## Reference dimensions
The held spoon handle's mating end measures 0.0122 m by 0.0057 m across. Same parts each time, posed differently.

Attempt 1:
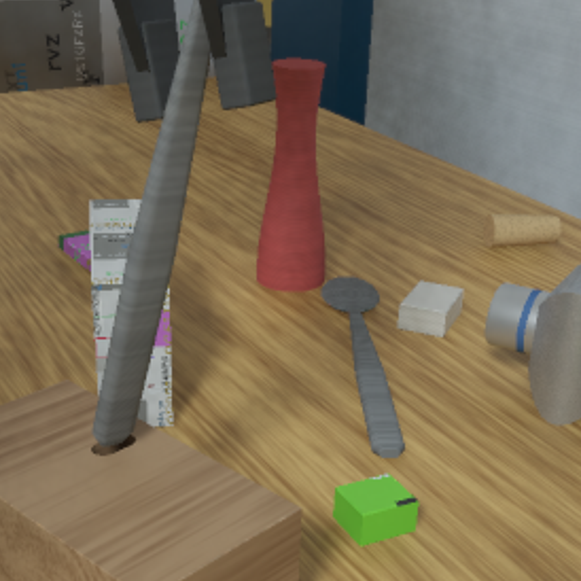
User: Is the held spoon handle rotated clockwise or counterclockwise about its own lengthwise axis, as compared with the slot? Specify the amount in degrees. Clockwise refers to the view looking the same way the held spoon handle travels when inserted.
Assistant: clockwise, 10 degrees
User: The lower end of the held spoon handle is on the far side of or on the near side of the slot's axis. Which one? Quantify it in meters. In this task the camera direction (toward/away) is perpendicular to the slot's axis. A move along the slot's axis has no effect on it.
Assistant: near side, 0.0025 m
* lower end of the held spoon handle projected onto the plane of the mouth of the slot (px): (111, 449)
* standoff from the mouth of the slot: 0.0028 m

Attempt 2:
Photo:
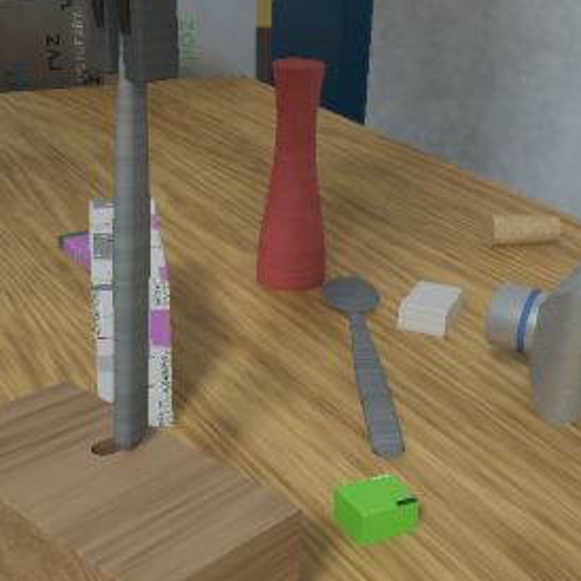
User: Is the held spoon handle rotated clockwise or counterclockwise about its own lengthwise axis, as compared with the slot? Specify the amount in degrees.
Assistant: counterclockwise, 16 degrees
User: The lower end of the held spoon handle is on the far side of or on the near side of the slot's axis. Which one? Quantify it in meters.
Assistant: near side, 0.0031 m
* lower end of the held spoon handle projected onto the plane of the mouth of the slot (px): (131, 449)
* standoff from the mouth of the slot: 0.0012 m

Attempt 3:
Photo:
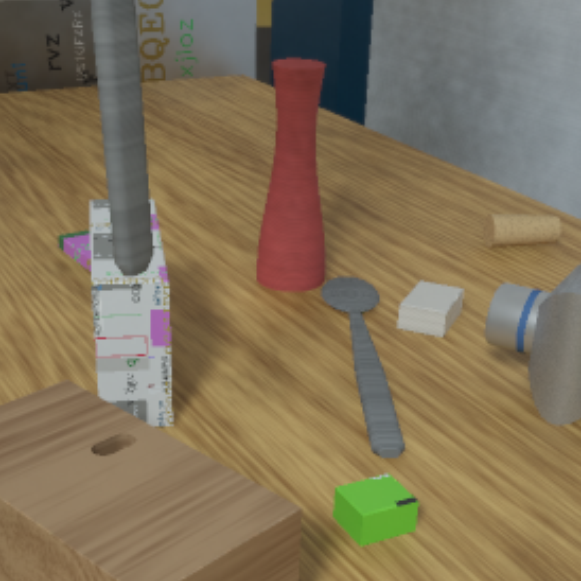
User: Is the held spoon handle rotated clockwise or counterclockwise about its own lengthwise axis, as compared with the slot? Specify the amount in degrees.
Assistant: counterclockwise, 8 degrees
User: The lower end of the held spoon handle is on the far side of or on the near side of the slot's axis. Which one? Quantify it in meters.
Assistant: far side, 0.0059 m
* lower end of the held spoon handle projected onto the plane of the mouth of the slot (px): (142, 432)
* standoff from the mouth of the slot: 0.0483 m

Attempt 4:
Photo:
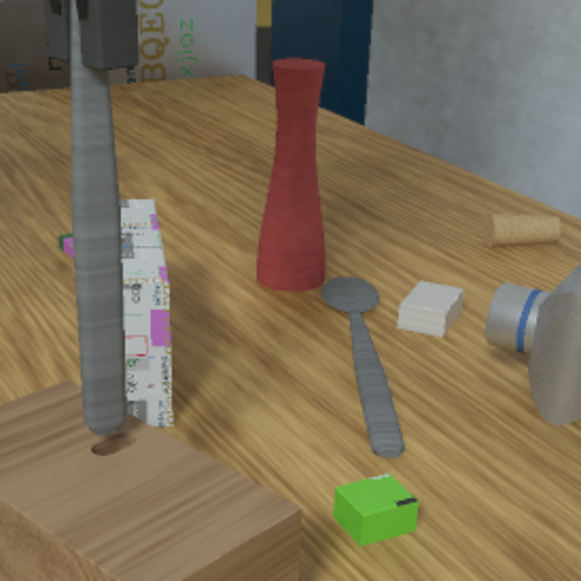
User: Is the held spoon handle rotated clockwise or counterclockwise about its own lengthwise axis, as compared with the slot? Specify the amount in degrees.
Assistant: clockwise, 18 degrees
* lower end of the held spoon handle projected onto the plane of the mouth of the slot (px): (107, 444)
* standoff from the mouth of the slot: 0.0045 m

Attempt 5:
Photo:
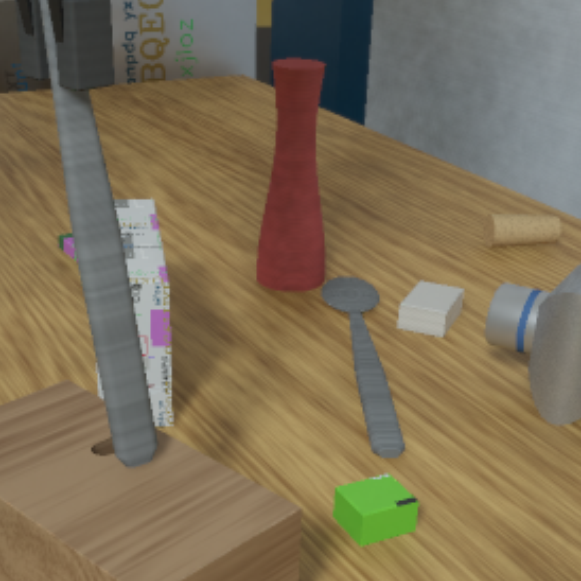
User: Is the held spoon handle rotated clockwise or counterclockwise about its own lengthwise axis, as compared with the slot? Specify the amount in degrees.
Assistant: clockwise, 14 degrees
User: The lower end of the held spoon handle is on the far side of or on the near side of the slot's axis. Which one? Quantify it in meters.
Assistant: near side, 0.0114 m
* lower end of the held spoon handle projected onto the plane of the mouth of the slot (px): (139, 464)
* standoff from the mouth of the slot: 0.0006 m

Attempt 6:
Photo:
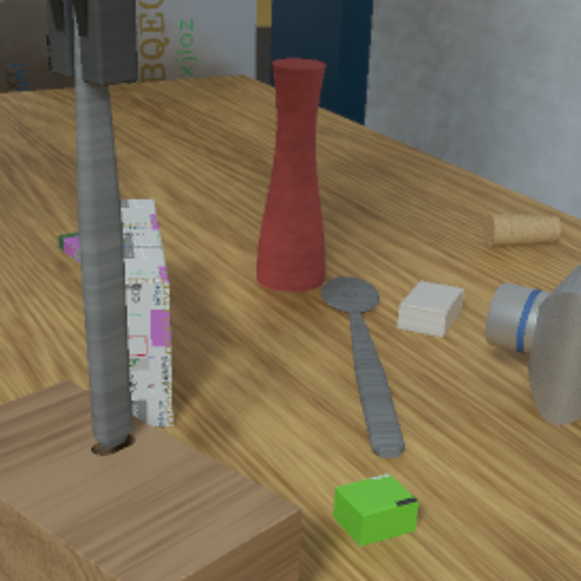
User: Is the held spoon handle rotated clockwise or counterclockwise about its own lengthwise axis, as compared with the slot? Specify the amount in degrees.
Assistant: 0 degrees
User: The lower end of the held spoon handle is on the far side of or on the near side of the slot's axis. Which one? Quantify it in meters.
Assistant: 0.0000 m
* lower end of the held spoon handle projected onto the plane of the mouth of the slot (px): (113, 444)
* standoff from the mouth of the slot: 0.0005 m

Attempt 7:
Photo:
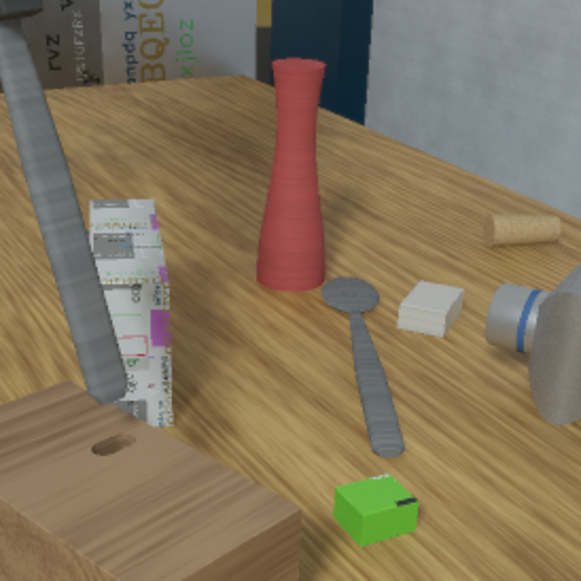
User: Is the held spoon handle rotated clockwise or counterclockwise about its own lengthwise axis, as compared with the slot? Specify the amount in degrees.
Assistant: clockwise, 2 degrees
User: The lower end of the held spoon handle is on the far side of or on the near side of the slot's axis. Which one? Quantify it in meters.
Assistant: near side, 0.0005 m
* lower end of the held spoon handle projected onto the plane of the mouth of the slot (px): (115, 445)
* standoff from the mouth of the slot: 0.0141 m

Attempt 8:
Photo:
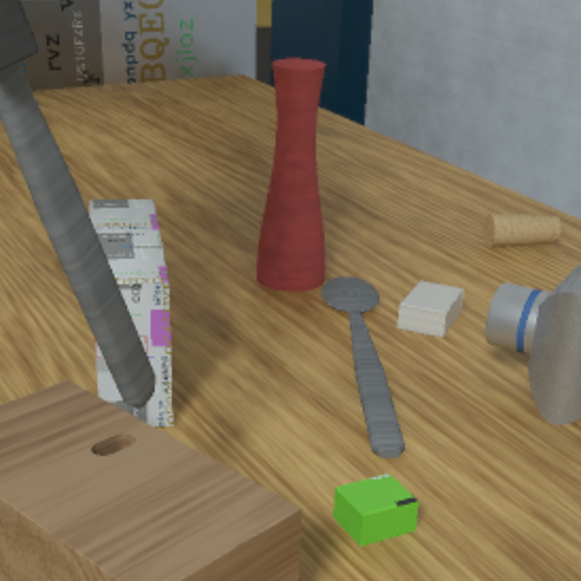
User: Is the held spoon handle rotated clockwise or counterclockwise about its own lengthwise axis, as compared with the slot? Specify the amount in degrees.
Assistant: counterclockwise, 15 degrees
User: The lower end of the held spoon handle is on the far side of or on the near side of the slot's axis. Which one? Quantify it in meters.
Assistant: near side, 0.0045 m
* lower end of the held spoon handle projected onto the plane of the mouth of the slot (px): (146, 451)
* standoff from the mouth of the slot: 0.0164 m
